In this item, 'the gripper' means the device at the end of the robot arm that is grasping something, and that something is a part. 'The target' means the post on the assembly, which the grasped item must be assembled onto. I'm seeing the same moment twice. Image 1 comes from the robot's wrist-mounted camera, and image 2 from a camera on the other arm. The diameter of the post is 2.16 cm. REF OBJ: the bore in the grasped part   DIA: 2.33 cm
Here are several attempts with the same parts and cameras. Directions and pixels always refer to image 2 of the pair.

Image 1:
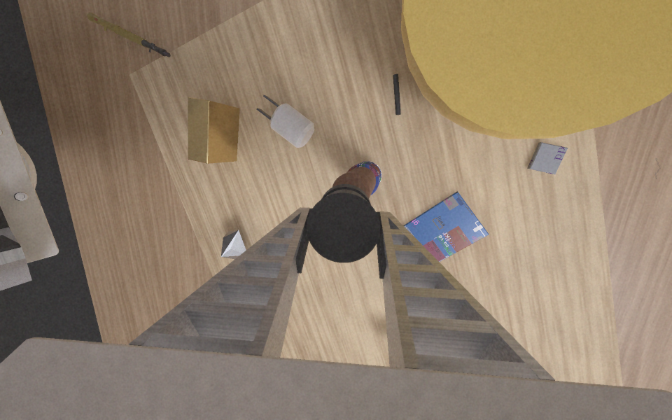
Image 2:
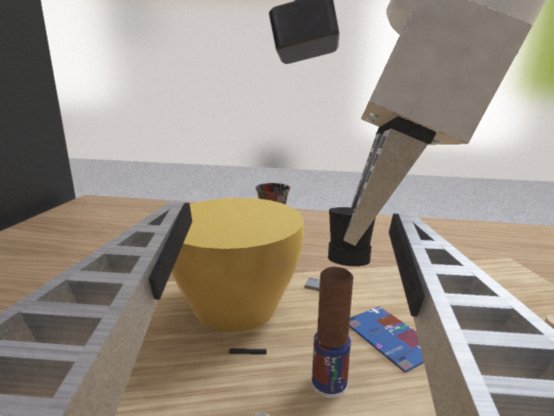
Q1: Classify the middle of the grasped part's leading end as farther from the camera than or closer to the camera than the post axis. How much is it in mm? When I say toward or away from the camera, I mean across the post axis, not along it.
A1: Closer, 0.2 mm

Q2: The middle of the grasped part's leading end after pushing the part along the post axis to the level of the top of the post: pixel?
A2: (347, 274)

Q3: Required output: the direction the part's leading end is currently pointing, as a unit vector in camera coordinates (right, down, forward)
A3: [-0.04, 0.98, 0.17]

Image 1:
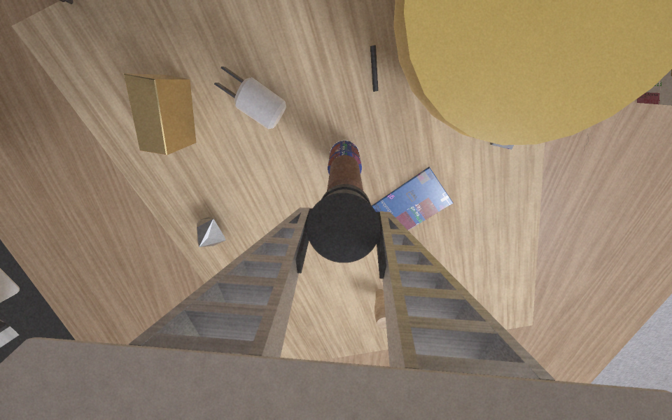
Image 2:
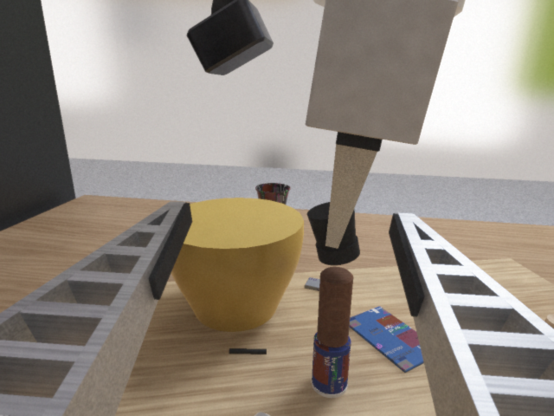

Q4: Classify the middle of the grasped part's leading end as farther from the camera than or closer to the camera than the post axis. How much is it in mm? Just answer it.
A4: 0.0 mm

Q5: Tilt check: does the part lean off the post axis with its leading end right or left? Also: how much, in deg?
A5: Right, 13 degrees

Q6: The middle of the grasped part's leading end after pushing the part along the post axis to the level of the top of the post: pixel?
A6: (337, 273)

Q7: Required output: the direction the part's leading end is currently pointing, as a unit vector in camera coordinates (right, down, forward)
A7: [0.22, 0.92, 0.32]

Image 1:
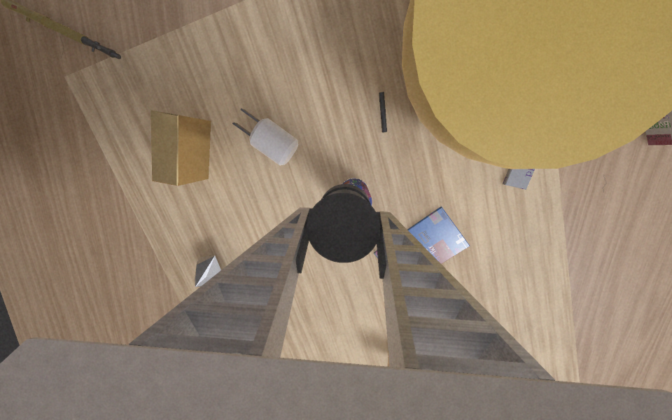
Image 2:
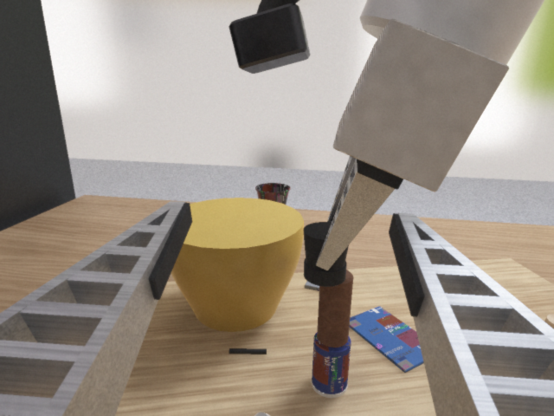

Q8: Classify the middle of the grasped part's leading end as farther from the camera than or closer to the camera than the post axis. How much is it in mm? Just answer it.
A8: Closer, 5.5 mm

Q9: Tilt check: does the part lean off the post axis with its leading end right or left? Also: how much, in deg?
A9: 0 degrees

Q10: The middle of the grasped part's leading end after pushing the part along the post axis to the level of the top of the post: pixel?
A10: (324, 276)

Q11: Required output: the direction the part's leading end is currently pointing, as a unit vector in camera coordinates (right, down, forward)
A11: [-0.01, 0.95, 0.33]

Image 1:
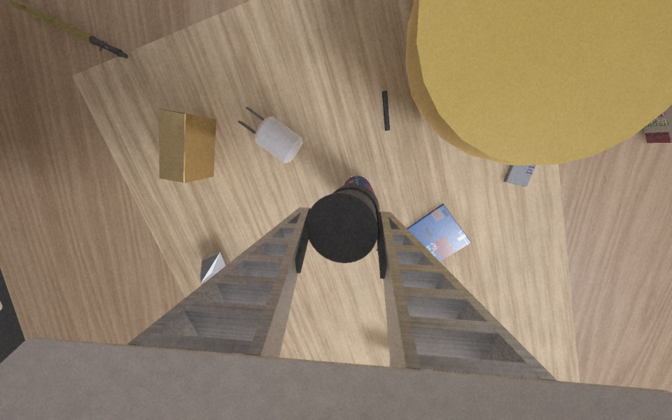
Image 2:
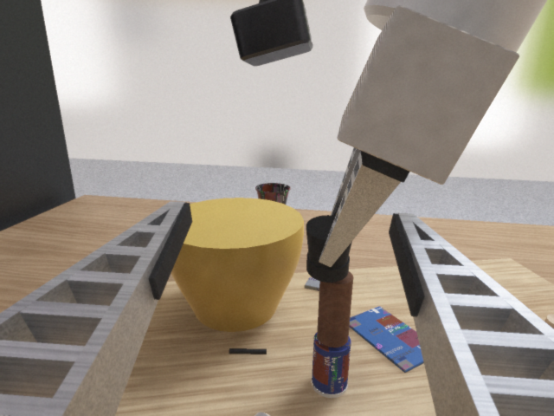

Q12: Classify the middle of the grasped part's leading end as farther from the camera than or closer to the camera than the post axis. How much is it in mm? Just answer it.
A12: Closer, 3.9 mm

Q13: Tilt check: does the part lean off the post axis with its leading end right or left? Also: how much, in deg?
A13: Left, 1 degree

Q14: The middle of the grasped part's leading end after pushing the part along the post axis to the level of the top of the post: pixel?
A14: (326, 275)

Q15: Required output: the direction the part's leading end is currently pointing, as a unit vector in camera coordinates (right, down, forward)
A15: [0.01, 0.88, 0.48]

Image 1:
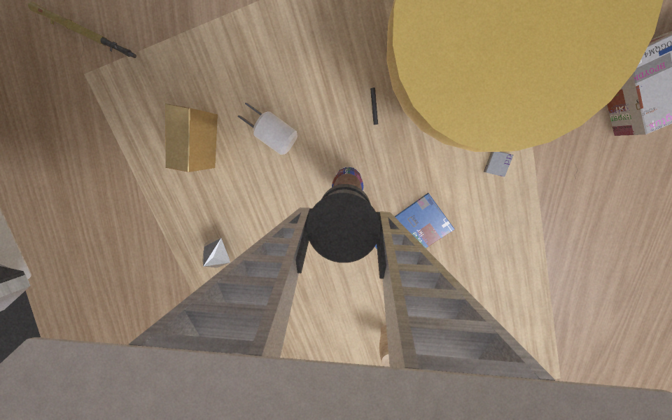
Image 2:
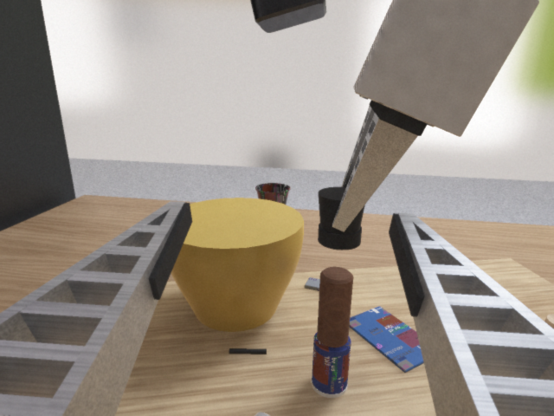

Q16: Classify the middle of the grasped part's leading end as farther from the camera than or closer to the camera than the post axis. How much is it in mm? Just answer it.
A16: 0.0 mm

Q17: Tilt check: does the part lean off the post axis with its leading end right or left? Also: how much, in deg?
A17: 0 degrees

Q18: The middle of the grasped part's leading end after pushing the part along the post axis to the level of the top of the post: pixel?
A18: (336, 273)

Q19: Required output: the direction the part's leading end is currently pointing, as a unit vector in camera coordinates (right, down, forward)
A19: [-0.01, 0.95, 0.33]

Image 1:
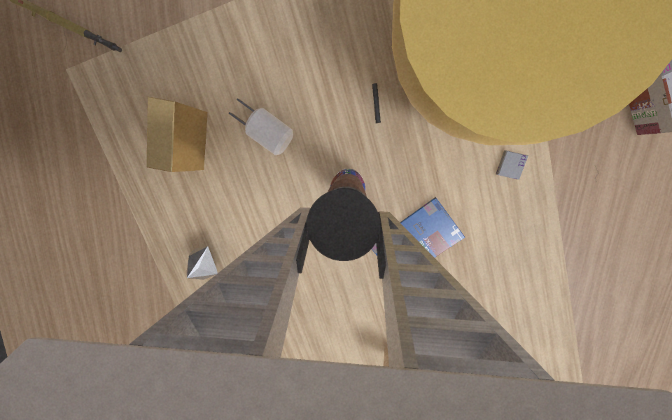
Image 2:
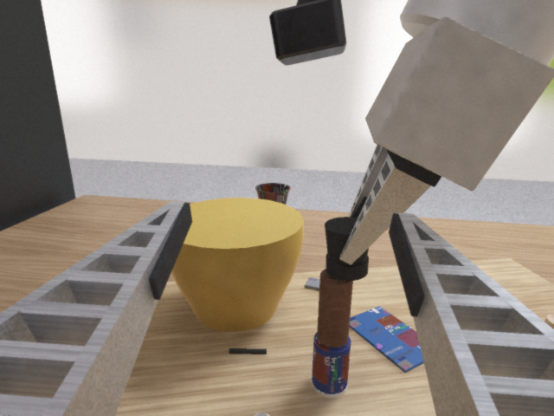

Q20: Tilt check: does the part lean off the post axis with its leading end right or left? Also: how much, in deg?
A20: Right, 2 degrees

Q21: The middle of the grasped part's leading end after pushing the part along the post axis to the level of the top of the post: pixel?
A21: (346, 274)

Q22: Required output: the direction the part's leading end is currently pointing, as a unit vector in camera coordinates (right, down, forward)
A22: [0.03, 0.94, 0.33]
